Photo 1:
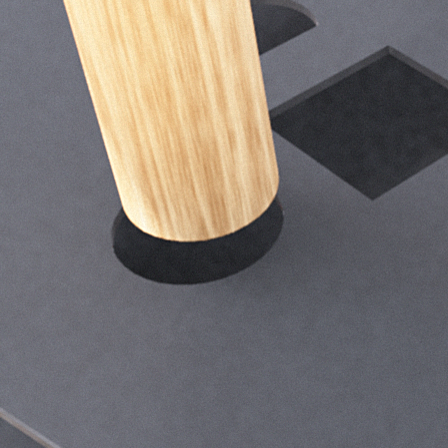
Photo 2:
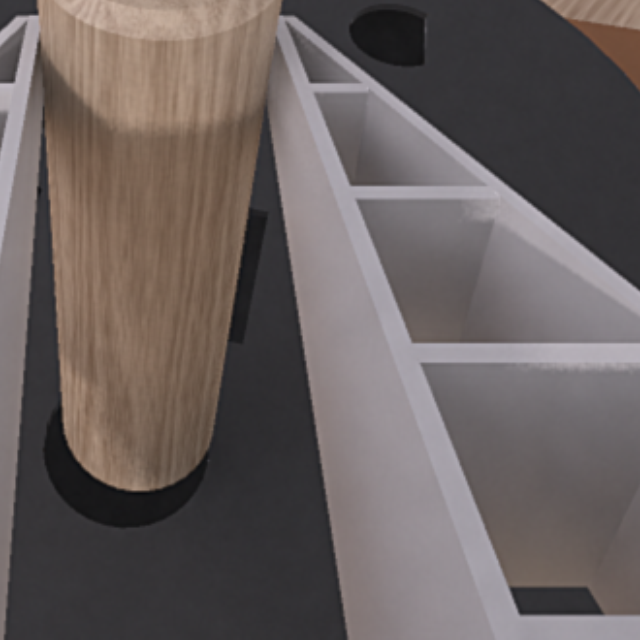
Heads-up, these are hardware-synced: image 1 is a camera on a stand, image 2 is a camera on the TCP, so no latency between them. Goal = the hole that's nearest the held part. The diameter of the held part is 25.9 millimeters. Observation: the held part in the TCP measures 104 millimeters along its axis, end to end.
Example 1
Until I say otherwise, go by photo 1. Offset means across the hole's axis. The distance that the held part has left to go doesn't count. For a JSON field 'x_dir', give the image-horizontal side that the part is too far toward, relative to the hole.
right
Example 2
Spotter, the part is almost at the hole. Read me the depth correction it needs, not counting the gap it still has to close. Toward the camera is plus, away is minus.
-1 mm
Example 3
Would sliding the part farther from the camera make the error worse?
No
